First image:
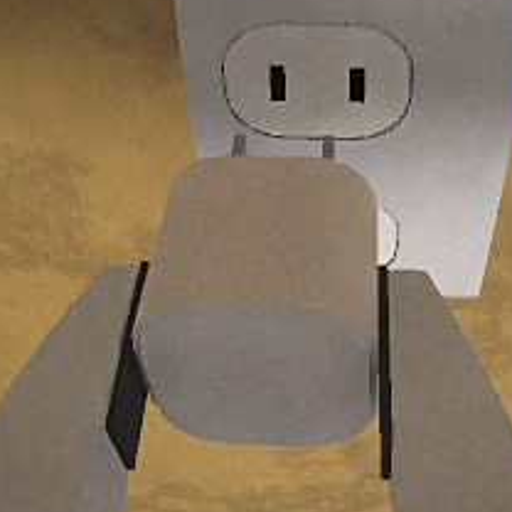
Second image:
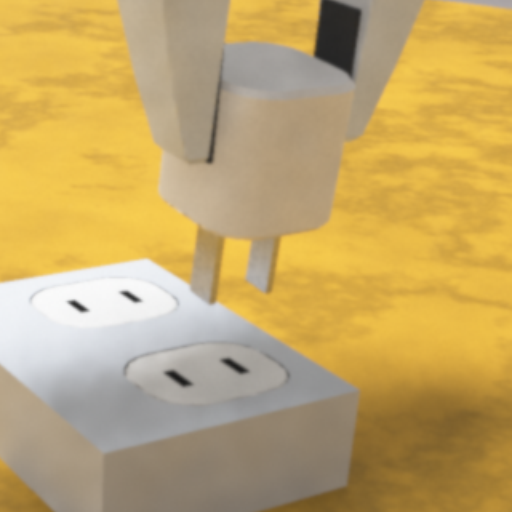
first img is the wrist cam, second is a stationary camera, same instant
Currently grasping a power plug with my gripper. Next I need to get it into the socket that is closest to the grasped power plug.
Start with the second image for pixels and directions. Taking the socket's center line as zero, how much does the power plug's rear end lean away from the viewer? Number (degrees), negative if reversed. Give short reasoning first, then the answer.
If it were straight, the power plug would be seen about 69° from end-on
It's seen about 65° from end-on
Its rear end leans 69 - 65 = 4° toward the viewer, so its tip points away from the viewer
Answer: -4
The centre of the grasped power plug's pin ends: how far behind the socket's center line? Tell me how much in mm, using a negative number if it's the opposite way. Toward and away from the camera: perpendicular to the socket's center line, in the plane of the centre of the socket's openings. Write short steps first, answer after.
The second image: tip at (230, 293), socket at (206, 372)
The first image: tip at (285, 150), socket at (317, 84)
Let g be the gap along the axis, d the offset away from the second image's camera, and s the offset to the right in the second image
s ≈ 3.3 mm
In the second image it looks 14.7 mm out along the axis: 0.91 g + 0.42 d = 14.7
In the first image it looks -4.0 mm across the axis (right is positive): -0.54 d - 0.84 s = -4.0
Solving: g = 15.1 mm, d = 2.3 mm
Answer: 2.3
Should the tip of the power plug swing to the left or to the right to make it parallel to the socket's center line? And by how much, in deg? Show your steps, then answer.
Tip at (230, 293)
30 mm back along its center line: (254, 132)
If it were straight, that would be at (243, 127)
The difference has a component of 10.8 px to the right
At about 5.88 px/mm, that's 10.8 / 5.88 = 1.8 mm
Its rear end leans asin(1.8 / 30) = 3° that way, so its tip points to the left
Answer: Right, 3°
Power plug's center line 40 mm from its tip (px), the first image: (258, 380)
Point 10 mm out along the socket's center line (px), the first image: (314, 127)
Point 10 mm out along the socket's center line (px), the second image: (210, 322)
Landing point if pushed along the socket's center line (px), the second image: (224, 368)
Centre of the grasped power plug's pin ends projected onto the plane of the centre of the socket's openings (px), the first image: (292, 83)
